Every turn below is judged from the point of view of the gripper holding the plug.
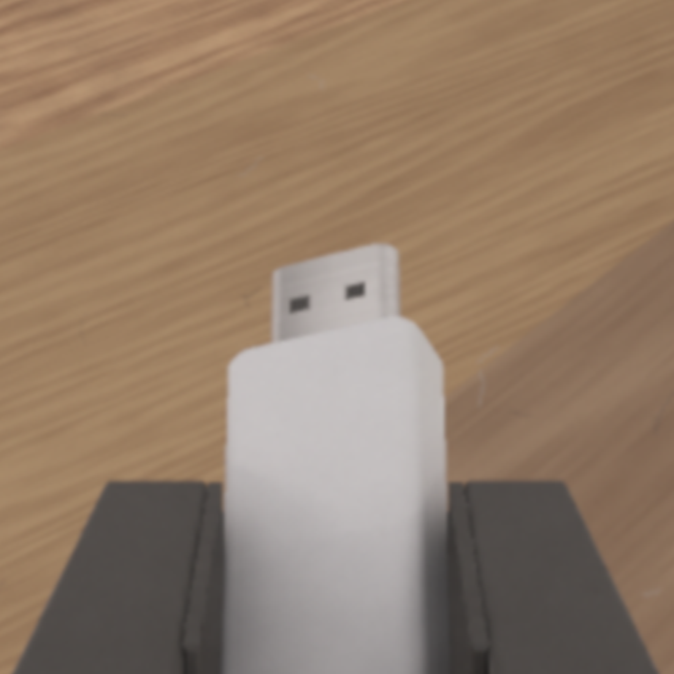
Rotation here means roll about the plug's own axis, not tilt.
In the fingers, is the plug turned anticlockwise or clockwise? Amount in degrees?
Anticlockwise, 22°
